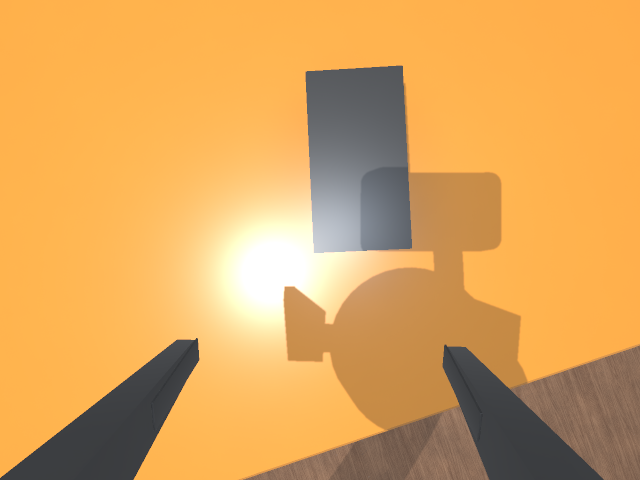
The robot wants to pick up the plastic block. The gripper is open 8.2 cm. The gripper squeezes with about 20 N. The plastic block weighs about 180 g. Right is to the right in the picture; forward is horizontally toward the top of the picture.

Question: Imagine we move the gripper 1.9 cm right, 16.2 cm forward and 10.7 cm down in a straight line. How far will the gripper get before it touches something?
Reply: All the way
